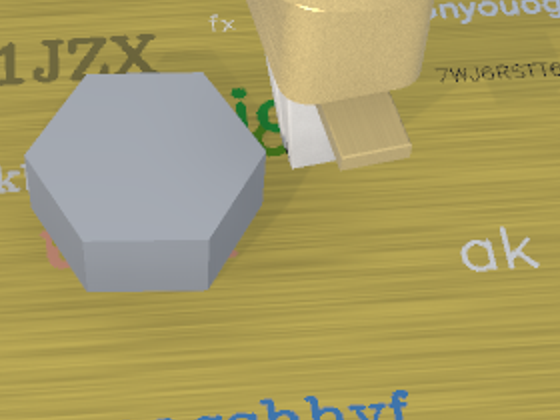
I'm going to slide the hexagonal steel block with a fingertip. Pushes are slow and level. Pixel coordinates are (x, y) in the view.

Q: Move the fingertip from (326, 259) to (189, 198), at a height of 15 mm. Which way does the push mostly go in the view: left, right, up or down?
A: left

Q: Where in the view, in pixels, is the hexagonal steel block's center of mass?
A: (146, 180)

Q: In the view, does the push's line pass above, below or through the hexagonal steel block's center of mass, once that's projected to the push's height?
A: Through it

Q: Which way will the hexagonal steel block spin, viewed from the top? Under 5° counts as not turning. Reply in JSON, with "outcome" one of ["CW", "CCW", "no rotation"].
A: {"outcome": "no rotation"}
